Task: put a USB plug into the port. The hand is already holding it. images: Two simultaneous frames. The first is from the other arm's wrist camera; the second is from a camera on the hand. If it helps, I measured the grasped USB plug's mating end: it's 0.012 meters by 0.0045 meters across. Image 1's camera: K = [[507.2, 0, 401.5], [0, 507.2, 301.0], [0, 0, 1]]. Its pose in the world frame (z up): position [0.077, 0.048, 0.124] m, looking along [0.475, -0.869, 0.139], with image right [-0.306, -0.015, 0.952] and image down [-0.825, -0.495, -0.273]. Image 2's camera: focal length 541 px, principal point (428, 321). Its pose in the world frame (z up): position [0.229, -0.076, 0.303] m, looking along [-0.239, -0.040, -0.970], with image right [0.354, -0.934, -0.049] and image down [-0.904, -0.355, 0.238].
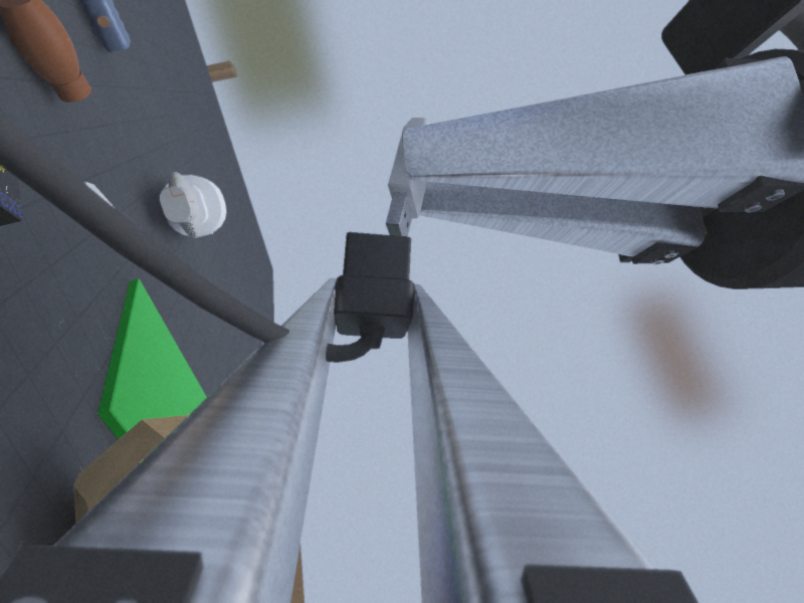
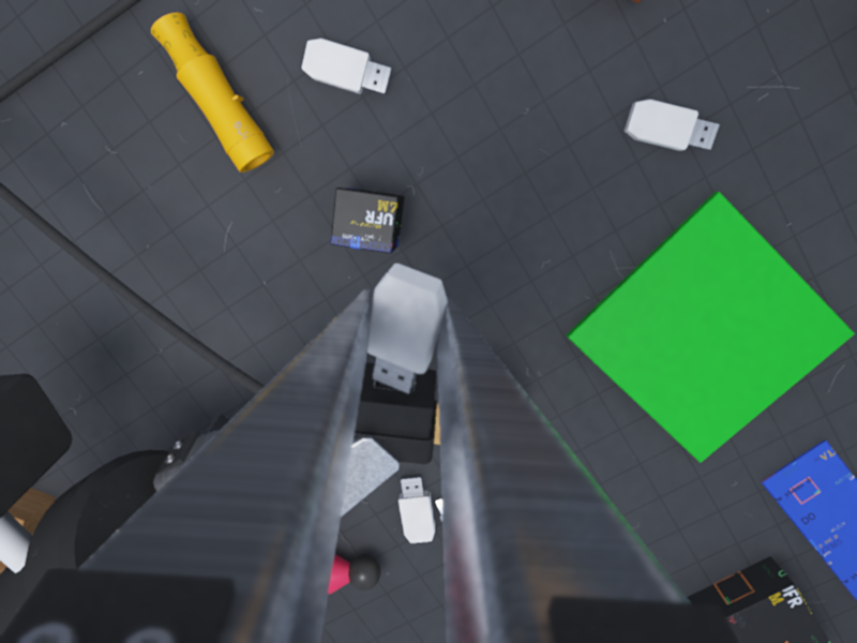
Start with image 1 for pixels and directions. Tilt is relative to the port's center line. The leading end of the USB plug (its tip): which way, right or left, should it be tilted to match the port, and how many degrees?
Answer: Right, 9.4°
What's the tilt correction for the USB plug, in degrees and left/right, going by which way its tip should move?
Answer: 9.4° right
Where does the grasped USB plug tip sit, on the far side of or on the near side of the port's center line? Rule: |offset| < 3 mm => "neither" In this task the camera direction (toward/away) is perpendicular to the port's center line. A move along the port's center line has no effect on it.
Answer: neither
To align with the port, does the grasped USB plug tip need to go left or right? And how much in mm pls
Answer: Left, 5 mm
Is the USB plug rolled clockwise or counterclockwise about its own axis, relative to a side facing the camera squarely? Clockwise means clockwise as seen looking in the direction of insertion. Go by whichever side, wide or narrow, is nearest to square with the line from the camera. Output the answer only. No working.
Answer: Clockwise
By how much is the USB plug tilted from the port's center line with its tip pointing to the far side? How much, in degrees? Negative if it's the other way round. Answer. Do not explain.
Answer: -6.2
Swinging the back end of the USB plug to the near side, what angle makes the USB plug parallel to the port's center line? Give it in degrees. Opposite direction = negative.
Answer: 6.2
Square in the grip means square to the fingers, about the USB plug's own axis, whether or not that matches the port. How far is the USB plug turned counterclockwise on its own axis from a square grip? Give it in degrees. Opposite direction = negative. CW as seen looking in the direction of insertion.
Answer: -19.4
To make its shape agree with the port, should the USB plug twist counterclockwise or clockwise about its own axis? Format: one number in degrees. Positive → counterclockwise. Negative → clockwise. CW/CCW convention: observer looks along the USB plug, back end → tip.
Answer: 15.5
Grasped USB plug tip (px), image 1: (395, 235)
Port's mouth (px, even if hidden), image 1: (377, 251)
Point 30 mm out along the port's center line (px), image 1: (383, 164)
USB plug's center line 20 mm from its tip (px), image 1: (408, 182)
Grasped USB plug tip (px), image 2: (393, 381)
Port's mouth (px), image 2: (394, 384)
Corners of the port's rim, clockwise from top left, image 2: (376, 377), (414, 381), (412, 391), (374, 387)
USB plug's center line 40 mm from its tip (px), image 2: (414, 282)
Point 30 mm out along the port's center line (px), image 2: (399, 305)
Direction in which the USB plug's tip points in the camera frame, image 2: [-0.18, 0.70, 0.69]
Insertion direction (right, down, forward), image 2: [-0.09, 0.82, 0.57]
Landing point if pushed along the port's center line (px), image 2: (392, 395)
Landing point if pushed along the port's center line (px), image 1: (394, 252)
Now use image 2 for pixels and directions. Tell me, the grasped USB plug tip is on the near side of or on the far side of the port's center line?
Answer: Near side
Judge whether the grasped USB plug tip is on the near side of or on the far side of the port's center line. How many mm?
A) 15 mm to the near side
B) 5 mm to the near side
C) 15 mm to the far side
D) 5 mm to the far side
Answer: B
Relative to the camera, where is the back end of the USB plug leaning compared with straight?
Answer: Toward the camera
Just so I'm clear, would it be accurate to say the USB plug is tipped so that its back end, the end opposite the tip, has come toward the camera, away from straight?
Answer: Yes
